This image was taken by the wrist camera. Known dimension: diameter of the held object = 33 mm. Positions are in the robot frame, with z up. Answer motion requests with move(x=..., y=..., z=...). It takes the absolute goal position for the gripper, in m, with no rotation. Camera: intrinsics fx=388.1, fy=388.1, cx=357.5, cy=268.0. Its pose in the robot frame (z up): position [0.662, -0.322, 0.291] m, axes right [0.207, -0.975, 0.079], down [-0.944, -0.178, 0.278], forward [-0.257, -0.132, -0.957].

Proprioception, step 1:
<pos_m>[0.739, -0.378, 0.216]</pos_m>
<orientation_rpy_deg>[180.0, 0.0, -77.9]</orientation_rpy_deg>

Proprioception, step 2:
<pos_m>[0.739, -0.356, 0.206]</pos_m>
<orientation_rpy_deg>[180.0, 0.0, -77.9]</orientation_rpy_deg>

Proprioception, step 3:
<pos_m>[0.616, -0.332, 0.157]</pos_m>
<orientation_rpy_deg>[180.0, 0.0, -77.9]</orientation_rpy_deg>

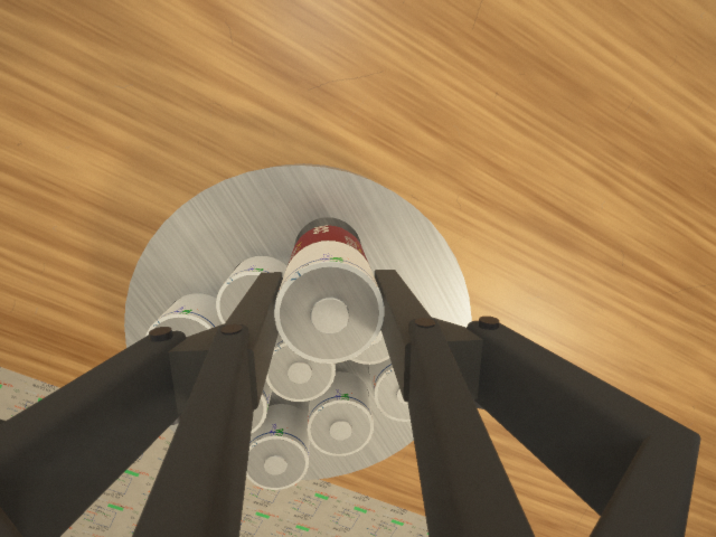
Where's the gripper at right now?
[0.616, -0.332, 0.157]
